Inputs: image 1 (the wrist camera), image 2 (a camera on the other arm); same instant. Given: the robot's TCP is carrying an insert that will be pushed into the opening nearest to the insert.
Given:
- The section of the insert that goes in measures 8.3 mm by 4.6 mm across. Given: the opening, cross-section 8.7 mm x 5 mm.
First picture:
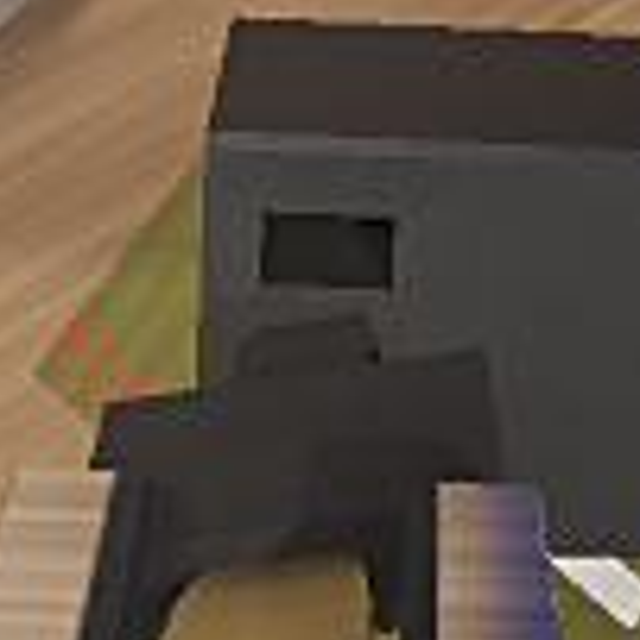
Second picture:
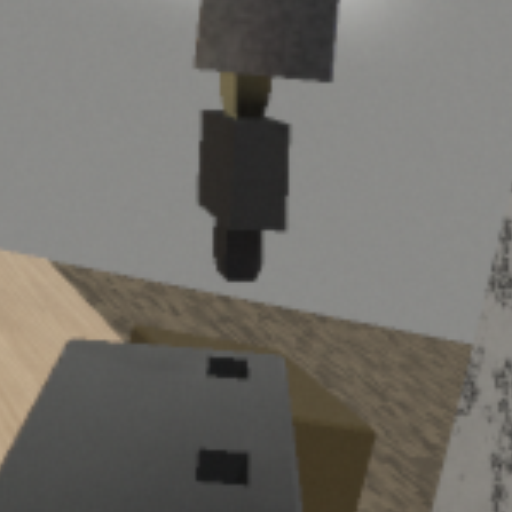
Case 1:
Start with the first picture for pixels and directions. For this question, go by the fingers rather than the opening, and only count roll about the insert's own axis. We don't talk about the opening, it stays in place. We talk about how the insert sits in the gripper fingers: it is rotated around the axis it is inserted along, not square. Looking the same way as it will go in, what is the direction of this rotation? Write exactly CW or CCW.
CCW
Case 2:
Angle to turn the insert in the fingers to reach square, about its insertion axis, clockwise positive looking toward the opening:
+12°
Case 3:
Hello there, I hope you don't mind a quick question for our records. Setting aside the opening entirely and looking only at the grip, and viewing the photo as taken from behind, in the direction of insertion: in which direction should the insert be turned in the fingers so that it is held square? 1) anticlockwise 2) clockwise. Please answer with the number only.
2
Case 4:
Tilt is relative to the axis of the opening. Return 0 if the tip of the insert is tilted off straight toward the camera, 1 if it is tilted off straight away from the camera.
0
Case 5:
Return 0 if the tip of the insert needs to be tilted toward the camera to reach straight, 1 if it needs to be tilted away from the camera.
1
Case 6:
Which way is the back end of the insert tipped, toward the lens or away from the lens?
Away from the lens
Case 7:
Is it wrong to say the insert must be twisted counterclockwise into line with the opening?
Yes
